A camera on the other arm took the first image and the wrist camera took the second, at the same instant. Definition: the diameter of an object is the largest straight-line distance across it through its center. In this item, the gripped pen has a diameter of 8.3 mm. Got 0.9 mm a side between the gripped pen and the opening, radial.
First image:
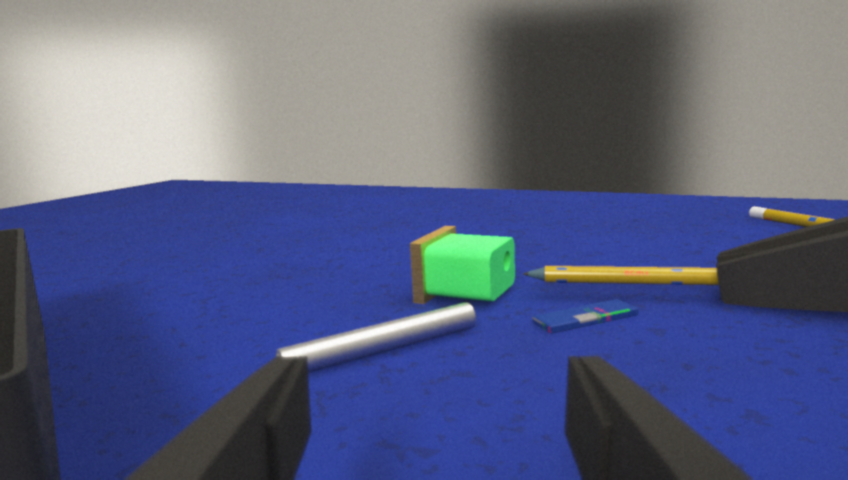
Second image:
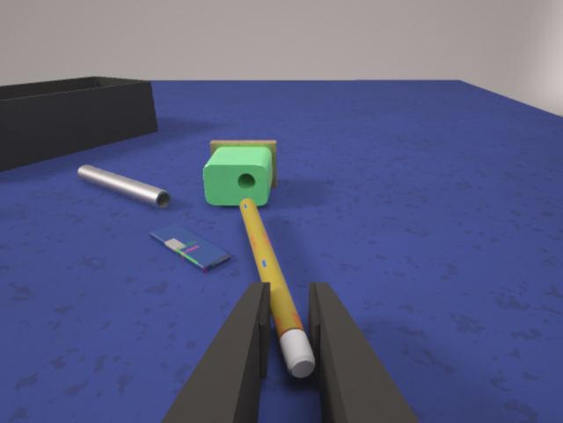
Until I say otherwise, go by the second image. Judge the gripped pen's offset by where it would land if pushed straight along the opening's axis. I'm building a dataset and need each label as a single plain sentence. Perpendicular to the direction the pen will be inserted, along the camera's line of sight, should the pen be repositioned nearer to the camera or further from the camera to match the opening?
It should be repositioned nearer to the camera.

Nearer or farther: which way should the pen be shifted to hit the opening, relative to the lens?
Nearer

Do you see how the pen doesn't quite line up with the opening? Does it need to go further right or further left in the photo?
It needs to go further left.

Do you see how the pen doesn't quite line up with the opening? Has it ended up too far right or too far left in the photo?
It's ended up too far right.

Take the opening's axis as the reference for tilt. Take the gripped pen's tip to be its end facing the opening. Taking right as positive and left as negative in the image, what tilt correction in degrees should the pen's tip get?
14.4°

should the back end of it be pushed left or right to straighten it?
left

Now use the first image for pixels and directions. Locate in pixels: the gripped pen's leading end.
(523, 273)

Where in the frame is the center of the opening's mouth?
(507, 260)

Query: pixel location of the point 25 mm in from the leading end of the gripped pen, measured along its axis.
(573, 274)

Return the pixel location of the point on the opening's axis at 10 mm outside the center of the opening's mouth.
(525, 262)

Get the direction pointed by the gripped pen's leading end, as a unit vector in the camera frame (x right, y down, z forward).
[-0.98, 0.00, 0.21]

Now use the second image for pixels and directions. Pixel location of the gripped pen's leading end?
(244, 197)

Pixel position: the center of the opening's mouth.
(246, 181)

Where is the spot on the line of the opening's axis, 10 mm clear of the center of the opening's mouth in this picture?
(244, 188)

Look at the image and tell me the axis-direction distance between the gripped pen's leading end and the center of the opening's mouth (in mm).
8.5

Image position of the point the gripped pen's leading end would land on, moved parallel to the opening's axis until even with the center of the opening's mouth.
(246, 191)

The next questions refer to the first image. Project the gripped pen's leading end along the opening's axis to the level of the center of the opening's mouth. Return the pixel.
(507, 272)
